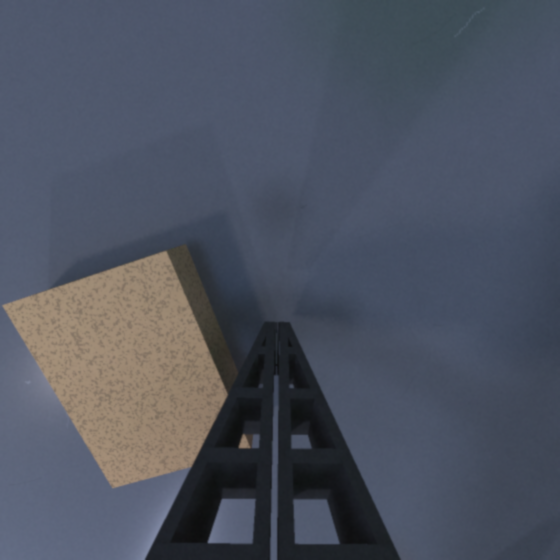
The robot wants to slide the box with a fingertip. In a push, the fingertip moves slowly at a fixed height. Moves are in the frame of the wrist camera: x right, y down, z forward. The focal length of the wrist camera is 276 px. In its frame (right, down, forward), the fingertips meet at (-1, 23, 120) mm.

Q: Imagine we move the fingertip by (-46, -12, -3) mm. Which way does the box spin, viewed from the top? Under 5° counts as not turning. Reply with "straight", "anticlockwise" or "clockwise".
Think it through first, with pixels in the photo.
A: The push goes from (276, 333) to (169, 307).
In the photo, it goes mostly left.
The center of mass is at (148, 368). Projected to the push's height, it's at (142, 376).
The push's line passes above the center of mass.
Pushing left, above the center of mass, turns it counterclockwise.
Answer: anticlockwise
